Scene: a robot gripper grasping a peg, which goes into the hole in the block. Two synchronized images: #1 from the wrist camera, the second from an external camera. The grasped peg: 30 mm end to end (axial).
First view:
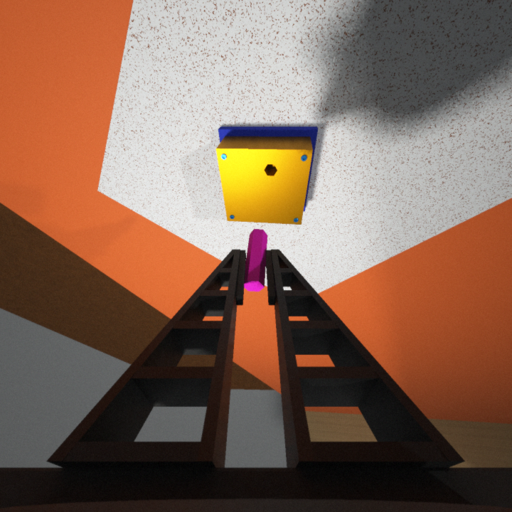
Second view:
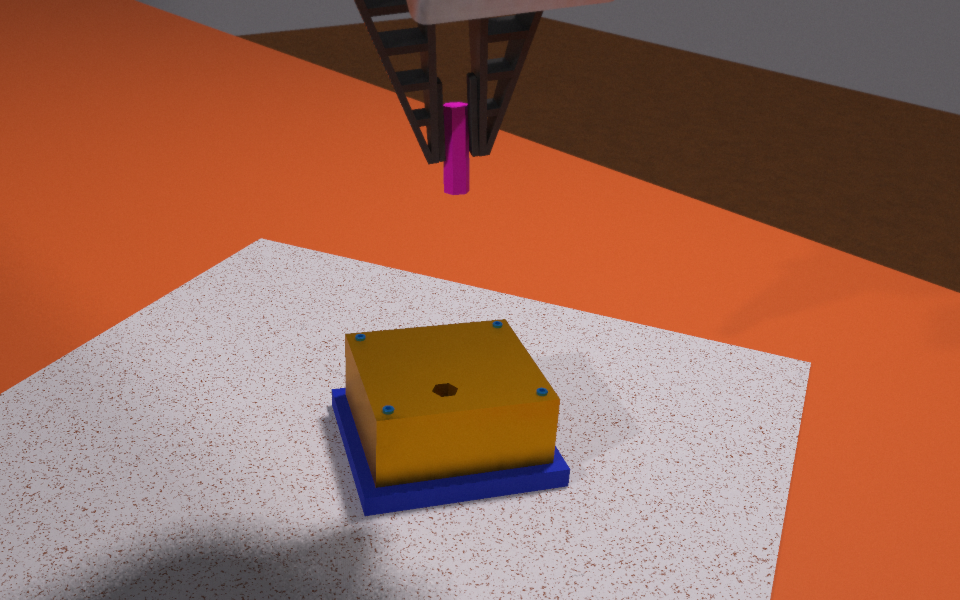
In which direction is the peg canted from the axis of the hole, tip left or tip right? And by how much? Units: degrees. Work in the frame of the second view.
4 degrees right
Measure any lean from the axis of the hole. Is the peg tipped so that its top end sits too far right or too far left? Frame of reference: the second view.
left
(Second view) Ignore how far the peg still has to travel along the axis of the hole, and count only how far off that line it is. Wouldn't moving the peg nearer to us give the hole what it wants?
No
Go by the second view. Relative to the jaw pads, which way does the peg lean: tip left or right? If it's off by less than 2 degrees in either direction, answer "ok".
Left
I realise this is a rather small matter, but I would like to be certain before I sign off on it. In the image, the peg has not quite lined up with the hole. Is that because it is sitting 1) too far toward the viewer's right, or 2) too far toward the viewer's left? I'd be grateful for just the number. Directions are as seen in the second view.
1
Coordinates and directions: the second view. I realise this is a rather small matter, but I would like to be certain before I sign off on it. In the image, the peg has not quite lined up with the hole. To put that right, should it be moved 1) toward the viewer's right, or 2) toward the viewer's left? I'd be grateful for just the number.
2
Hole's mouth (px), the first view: [270, 170]
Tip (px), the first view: [258, 234]
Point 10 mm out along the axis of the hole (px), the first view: [269, 175]
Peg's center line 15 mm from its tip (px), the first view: [256, 258]
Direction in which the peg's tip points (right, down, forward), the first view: [0.08, -0.76, 0.65]
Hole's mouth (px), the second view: [445, 389]
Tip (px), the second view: [456, 191]
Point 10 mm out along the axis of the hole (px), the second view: [446, 367]
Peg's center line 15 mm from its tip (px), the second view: [456, 148]
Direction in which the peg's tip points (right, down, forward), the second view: [0.01, 0.92, 0.39]
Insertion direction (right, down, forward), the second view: [-0.06, 0.90, 0.44]
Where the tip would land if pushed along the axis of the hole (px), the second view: [446, 393]
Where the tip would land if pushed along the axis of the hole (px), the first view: [270, 166]
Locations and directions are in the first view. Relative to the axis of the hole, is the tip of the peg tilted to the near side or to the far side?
Near side
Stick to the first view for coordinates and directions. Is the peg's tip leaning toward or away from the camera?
It's leaning toward the camera.
